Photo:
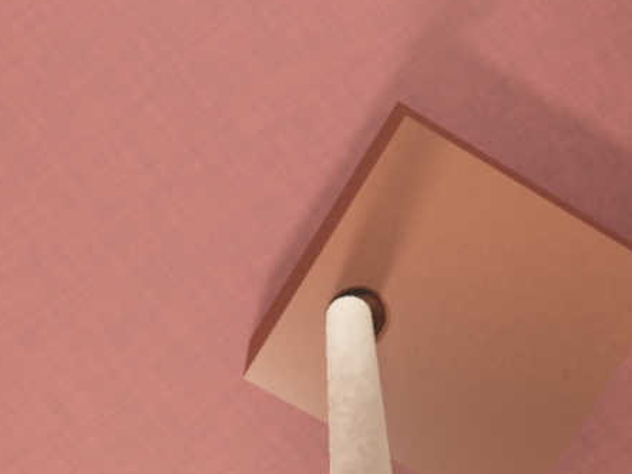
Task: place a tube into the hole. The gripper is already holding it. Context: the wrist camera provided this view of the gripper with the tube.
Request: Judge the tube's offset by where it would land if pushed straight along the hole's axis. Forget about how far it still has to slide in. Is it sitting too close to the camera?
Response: Yes
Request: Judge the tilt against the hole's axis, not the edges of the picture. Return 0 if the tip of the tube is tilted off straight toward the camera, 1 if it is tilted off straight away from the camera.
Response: 0
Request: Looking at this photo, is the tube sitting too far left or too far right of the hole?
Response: It's sitting too far left.
